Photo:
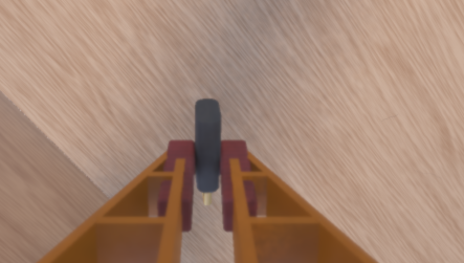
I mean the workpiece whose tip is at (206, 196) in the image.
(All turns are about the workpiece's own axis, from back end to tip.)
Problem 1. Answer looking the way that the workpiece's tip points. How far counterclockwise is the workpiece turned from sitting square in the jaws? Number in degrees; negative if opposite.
+6
